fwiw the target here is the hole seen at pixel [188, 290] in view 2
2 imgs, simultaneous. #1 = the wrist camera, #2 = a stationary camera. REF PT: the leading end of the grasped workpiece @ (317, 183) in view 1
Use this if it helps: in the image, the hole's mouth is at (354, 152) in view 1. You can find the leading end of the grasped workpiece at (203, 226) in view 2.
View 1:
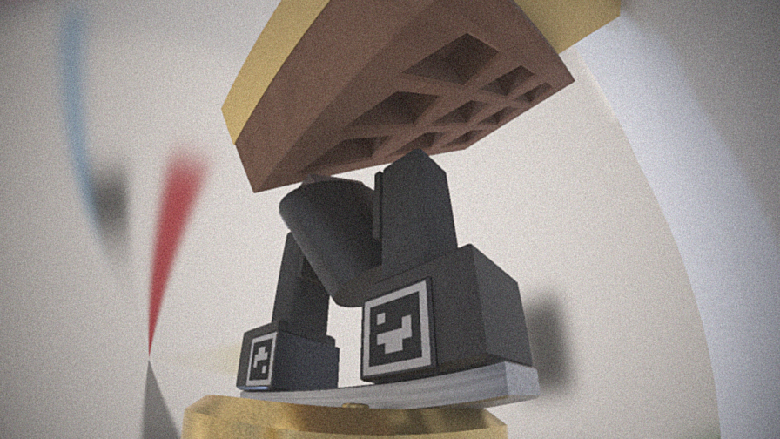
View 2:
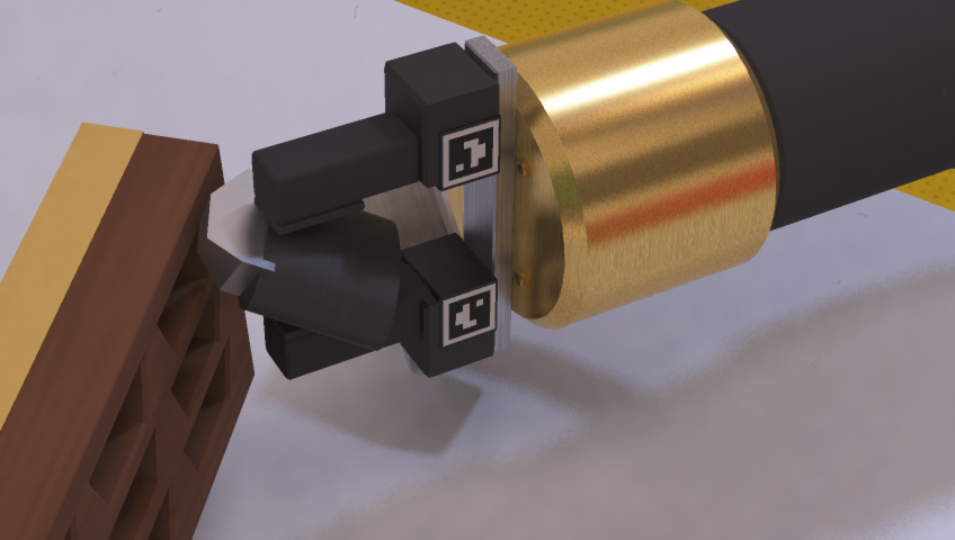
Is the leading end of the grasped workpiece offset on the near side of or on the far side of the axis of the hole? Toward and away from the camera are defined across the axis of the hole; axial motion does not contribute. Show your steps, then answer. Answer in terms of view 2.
View 2: leading end at (203, 226), hole at (188, 290)
View 1: leading end at (317, 183), hole at (354, 152)
Let g be the gap along the axis, d the offset away from view 2's camera, and s the offset downward in view 2
s ≈ -15.9 mm
In view 2 it looks 1.1 mm out along the axis: 0.96 g + 0.29 d + 0.01 s = 1.1
In view 1 it looks 4.0 mm out along the axis: 0.96 g - 0.29 d + 0.04 s = 4.0
Solving: g = 3.1 mm, d = -5.8 mm
Answer: Near side
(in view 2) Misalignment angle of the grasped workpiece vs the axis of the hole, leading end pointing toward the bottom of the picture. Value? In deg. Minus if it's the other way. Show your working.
Leading end at (203, 226)
30 mm back along its center line: (319, 263)
If it were straight, that would be at (324, 244)
The difference has a component of 18.8 px toward the bottom of the picture
At about 4.17 px/mm, that's 18.8 / 4.17 = 4.5 mm
Its tail end leans asin(4.5 / 30) = 9° that way, so its leading end points toward the top of the picture
Answer: -9
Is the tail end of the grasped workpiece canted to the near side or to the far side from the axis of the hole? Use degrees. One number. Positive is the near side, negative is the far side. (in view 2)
-28
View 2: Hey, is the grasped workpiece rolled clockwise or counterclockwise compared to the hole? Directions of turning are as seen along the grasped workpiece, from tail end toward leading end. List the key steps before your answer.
Across its leading end, its midline runs from (198, 236) to (209, 215)
Matched to the hole, that would run from (198, 234) to (208, 217)
So it's rolled about 8° clockwise
Answer: Clockwise
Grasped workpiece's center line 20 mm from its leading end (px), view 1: (345, 219)
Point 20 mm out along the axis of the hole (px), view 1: (379, 203)
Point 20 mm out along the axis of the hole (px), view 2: (267, 303)
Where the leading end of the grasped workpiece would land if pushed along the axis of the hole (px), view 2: (191, 224)
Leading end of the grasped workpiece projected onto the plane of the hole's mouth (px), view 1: (314, 175)
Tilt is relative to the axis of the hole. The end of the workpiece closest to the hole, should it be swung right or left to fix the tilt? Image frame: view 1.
It should be swung right.
